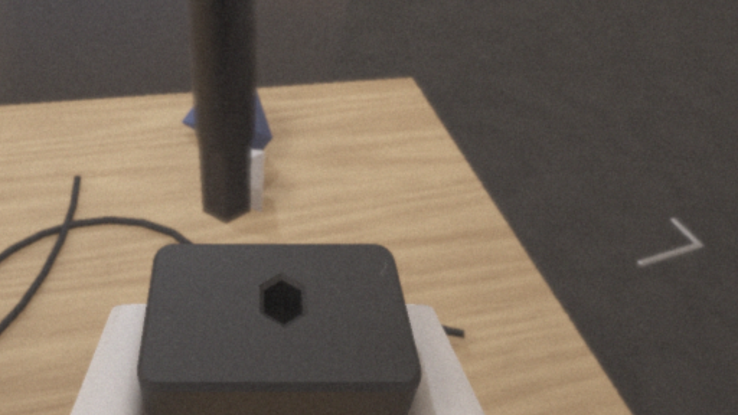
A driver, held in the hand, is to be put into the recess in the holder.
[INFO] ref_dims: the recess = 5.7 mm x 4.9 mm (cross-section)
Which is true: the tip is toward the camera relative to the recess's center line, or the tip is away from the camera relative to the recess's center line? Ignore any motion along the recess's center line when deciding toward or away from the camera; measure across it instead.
toward
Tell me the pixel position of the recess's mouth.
(283, 299)
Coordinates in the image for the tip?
(226, 201)
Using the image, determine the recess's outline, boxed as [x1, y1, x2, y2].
[263, 278, 303, 320]
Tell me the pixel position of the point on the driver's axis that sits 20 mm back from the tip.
(223, 39)
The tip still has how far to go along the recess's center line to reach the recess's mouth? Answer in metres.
0.0250 m
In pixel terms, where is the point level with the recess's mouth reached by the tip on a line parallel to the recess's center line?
(230, 330)
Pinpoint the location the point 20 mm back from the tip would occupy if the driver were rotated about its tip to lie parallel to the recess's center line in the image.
(222, 39)
